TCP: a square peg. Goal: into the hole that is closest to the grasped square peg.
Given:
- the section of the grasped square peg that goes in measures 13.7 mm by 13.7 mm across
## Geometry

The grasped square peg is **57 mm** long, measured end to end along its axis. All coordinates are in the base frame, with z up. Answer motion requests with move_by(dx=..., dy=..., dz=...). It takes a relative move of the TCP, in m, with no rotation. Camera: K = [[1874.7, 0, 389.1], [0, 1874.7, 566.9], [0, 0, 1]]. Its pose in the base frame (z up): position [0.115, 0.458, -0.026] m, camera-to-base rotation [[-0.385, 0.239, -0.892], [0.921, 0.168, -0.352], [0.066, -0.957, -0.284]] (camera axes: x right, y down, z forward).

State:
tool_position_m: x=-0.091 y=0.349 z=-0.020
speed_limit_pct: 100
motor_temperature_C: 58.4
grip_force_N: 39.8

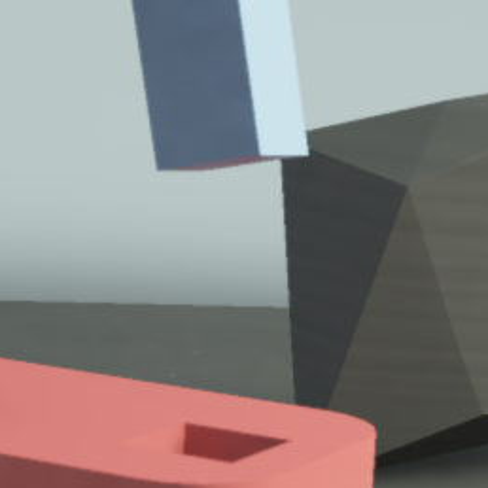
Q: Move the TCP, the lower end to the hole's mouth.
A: move_by(dx=0.004, dy=0.000, dz=-0.033)
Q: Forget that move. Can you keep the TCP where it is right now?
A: move_by(dx=0.000, dy=0.000, dz=0.000)
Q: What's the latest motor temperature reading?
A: 58.4 C
